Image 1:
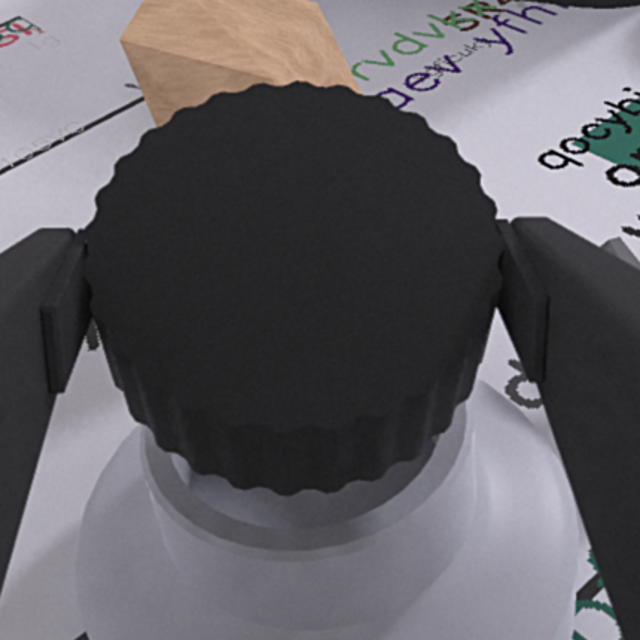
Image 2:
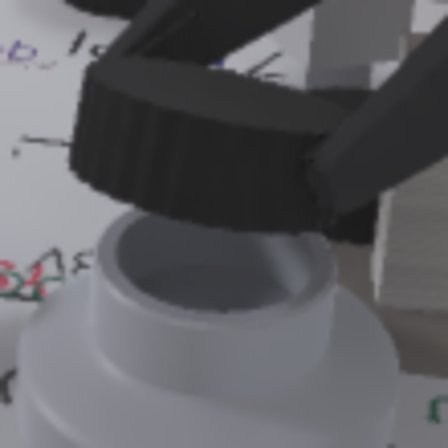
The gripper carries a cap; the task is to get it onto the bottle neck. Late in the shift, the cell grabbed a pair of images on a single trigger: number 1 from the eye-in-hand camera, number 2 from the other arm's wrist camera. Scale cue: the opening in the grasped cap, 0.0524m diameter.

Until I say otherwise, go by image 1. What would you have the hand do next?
Swing the cap's upper end 4° left and 18° farther from the camera, pivoting on its leading end. Move the cap 1.1 mm left and 3.9 mm closer to the camera. Then guide it straight on.
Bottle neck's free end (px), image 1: (303, 414)
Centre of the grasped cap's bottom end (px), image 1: (294, 313)
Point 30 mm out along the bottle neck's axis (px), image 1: (279, 267)
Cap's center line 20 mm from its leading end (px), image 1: (292, 238)
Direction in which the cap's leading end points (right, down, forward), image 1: [0.02, 0.58, 0.81]
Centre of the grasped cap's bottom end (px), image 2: (203, 187)
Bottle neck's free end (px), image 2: (215, 253)
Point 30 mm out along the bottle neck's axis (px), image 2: (223, 128)
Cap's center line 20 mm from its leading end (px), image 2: (223, 93)
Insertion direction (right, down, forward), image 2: [-0.05, 0.86, 0.50]
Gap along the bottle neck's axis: 17.3 mm
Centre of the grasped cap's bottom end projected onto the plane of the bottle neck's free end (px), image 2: (199, 258)
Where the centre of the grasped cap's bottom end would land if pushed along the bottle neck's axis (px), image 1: (307, 394)
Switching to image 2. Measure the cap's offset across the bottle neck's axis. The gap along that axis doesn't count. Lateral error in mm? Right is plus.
-3.4 mm
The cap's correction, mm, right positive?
3.4 mm
